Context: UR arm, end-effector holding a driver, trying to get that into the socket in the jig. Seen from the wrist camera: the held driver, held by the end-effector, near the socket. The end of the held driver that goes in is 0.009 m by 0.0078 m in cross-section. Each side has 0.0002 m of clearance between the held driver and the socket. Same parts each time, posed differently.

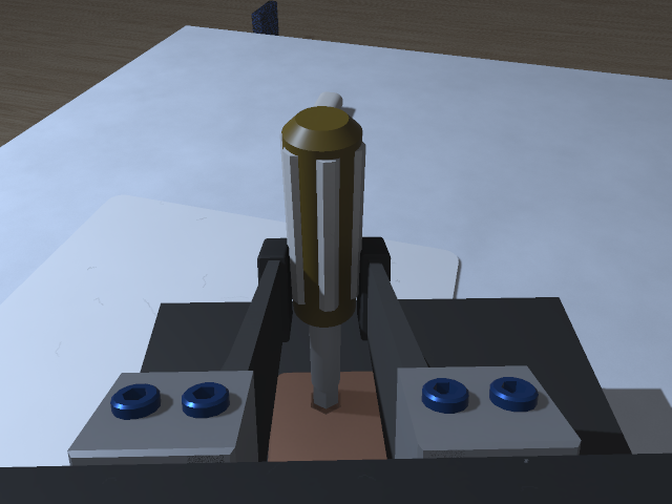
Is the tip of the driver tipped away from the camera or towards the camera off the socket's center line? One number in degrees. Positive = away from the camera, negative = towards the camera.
0
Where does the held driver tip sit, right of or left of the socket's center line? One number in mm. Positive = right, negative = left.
0.0
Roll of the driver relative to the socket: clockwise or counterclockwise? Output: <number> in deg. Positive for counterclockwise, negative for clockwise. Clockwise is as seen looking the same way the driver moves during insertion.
0
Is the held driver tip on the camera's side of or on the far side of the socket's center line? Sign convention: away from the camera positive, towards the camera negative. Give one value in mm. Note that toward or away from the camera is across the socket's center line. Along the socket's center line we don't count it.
0.0
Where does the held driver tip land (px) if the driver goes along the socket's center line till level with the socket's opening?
(325, 399)

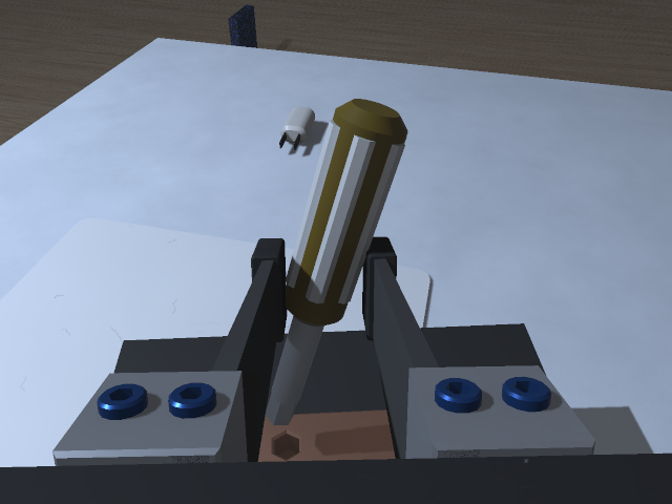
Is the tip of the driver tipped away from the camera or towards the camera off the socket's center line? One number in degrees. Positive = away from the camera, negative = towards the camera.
-8
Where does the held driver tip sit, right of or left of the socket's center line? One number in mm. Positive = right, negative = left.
-1.5
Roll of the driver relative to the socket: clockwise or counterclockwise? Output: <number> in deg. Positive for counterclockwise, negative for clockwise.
-22
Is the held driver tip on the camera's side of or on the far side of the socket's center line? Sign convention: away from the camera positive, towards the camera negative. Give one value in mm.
+1.6
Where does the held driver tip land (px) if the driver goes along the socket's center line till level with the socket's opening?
(281, 441)

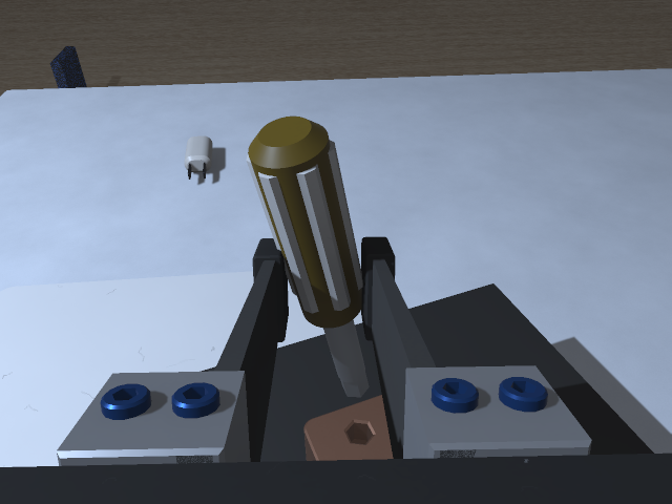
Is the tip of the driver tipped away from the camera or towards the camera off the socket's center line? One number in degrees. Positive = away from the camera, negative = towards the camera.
+7
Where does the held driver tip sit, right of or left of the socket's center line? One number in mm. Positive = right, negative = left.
-1.7
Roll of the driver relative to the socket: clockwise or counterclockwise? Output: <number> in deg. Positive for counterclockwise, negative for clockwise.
-2
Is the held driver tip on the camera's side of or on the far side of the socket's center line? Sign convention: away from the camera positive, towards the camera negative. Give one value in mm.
+3.6
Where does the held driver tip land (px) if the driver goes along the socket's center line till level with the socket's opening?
(355, 422)

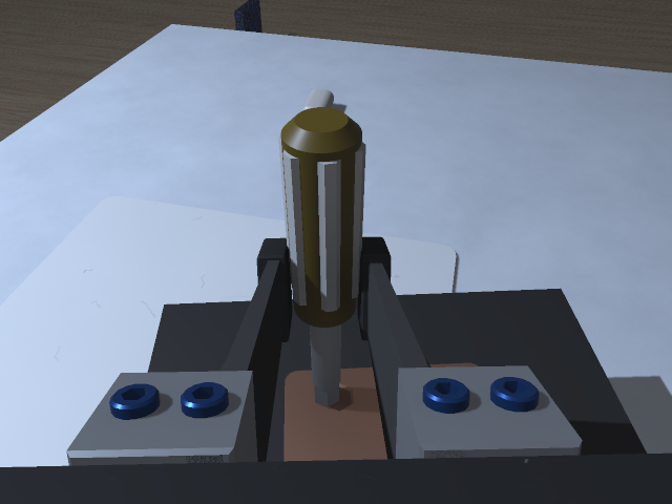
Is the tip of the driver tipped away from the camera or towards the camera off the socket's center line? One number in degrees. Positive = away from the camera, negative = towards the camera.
0
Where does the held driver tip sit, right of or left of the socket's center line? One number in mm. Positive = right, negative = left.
-3.8
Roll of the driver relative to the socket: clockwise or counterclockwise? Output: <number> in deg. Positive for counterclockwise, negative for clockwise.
+1
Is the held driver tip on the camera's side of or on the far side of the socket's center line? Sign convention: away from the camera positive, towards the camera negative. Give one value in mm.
-0.1
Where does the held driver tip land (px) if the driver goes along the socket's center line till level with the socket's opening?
(326, 397)

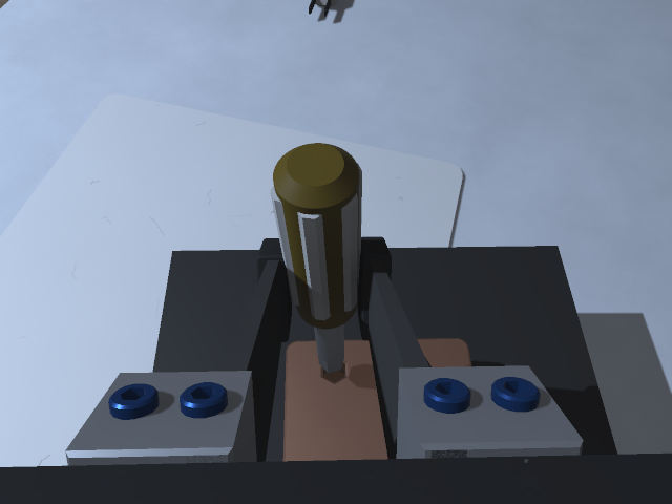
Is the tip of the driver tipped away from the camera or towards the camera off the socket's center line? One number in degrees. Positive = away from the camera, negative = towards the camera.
0
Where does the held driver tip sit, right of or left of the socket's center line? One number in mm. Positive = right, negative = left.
-0.9
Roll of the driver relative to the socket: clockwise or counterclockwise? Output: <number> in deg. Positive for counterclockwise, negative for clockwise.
-17
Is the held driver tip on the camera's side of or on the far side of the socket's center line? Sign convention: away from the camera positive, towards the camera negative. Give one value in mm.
-1.1
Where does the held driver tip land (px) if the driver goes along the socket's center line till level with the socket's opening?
(331, 372)

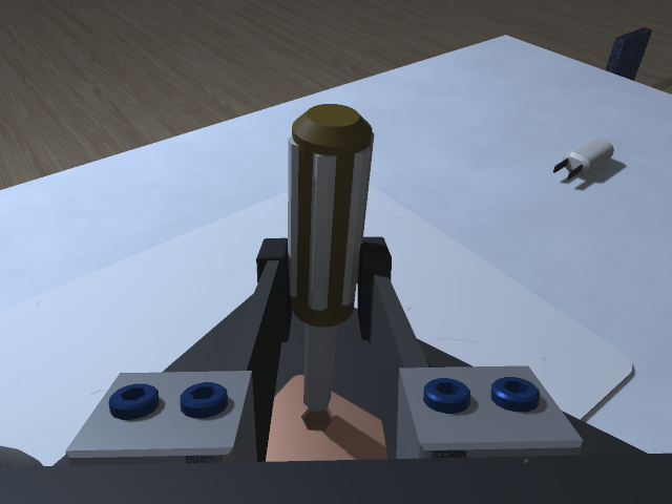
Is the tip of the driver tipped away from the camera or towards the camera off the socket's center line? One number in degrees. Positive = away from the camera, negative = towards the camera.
-2
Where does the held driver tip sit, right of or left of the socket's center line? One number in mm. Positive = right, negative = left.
-0.1
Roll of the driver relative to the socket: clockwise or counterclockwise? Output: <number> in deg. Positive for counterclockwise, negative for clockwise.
+18
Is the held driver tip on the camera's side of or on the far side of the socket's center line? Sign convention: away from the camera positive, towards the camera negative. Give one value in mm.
+1.4
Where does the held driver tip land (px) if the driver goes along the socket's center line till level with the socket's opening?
(317, 414)

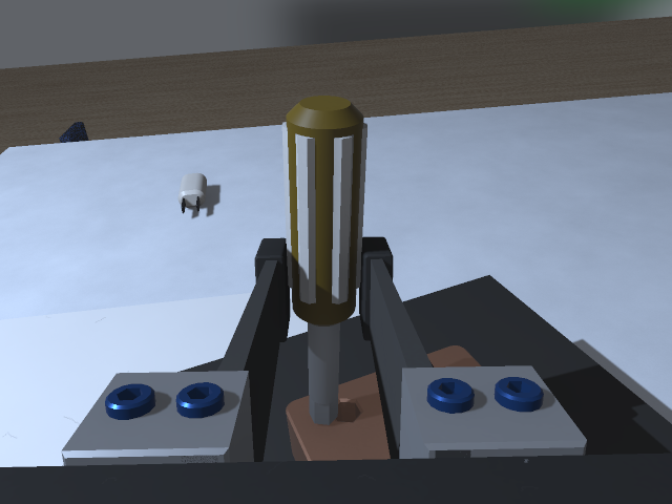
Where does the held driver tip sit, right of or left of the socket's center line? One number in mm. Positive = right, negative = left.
-7.3
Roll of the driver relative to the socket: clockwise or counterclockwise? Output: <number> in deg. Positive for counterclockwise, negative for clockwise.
0
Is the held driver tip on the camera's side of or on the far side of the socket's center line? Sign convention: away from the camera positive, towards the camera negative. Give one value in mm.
-1.9
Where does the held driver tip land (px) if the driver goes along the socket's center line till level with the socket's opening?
(323, 416)

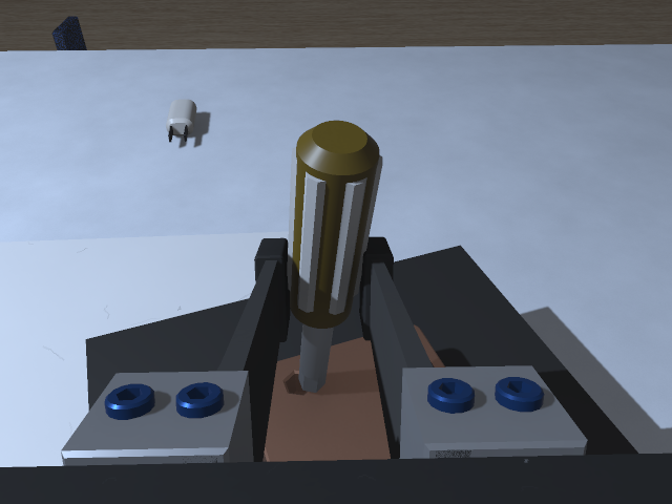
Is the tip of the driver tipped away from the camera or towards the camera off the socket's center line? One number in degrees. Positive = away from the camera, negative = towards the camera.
+8
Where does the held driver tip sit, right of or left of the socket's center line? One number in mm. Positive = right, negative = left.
+4.3
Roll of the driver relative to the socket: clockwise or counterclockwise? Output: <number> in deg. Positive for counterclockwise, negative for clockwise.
0
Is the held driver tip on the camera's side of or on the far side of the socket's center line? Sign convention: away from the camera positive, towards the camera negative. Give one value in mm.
-1.5
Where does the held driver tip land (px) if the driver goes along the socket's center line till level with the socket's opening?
(311, 385)
